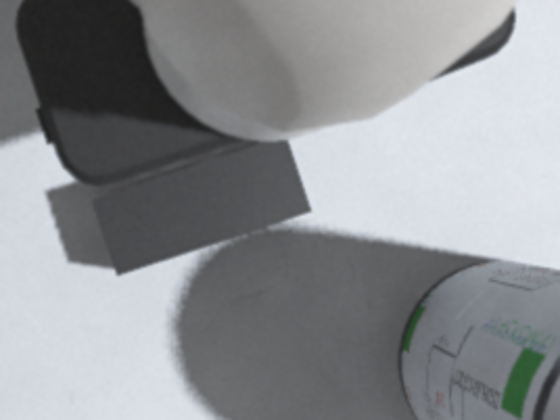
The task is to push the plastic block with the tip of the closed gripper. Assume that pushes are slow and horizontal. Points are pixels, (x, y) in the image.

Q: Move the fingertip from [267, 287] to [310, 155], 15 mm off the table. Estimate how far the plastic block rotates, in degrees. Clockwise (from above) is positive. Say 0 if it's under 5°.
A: -33
